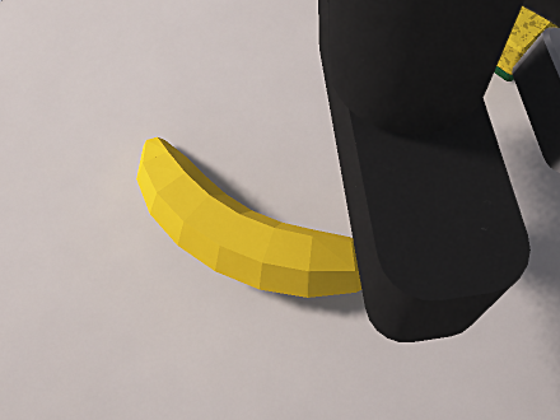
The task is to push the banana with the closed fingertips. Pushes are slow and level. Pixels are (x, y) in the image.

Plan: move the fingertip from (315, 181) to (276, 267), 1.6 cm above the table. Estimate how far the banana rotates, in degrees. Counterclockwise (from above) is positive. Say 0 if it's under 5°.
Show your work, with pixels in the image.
In the image, it goes mostly down.
The center of mass is at (241, 229).
The push's line passes right of the center of mass.
Pushing down, right of the center of mass, turns it clockwise.
Answer: -24
